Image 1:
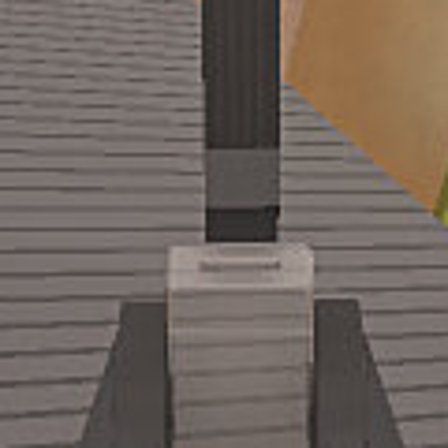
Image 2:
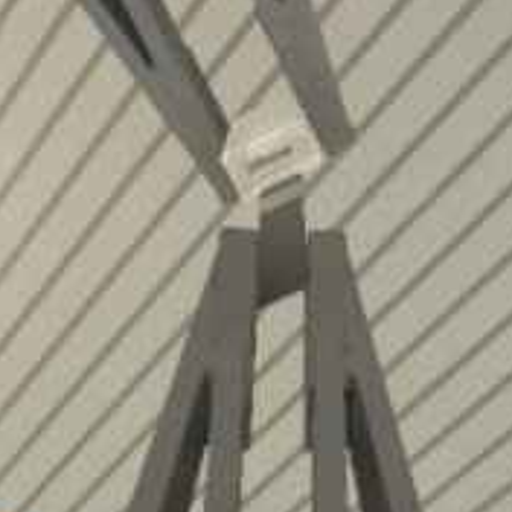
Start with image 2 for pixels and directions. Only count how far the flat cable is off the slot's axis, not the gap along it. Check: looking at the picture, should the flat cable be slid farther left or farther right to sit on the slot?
Farther left
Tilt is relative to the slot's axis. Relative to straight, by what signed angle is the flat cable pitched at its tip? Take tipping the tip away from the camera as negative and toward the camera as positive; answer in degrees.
+3.0°
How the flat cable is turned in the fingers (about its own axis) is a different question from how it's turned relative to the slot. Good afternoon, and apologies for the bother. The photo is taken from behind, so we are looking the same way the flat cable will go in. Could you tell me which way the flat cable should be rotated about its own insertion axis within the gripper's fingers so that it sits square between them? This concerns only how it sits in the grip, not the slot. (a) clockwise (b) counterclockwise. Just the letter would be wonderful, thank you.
a
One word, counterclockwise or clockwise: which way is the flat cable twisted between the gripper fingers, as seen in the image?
counterclockwise
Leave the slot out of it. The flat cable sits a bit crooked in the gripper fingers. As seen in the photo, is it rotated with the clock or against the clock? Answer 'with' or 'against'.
against
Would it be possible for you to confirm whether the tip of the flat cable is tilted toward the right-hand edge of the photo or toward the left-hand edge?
It is tilted toward the left-hand edge.
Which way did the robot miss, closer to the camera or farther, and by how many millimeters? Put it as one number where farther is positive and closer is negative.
+3.7 mm
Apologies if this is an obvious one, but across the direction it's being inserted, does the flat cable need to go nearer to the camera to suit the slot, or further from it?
nearer
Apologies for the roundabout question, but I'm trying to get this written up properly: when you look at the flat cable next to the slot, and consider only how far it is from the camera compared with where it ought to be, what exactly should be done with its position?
Move it closer to the camera
